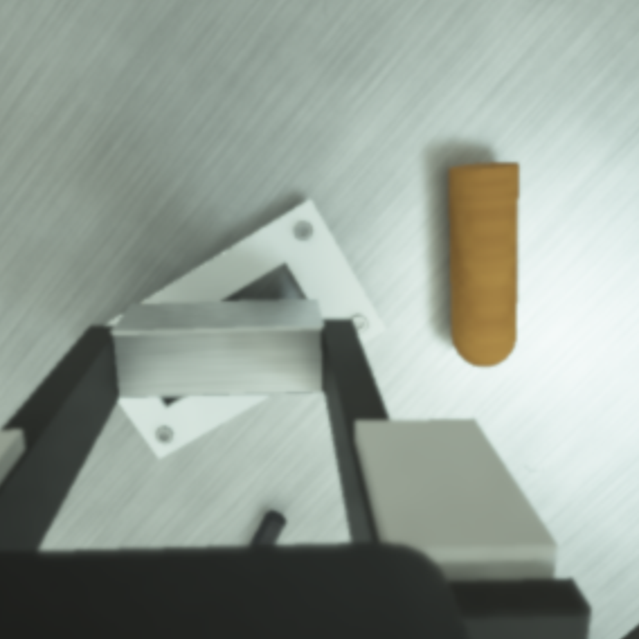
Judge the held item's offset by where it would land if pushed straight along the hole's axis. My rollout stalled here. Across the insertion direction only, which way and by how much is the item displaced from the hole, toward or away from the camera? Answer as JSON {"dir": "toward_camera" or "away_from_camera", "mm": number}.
{"dir": "toward_camera", "mm": 4}

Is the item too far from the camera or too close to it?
Too close to the camera, by 4 mm.

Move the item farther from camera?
Yes

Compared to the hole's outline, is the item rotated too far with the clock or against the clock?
with
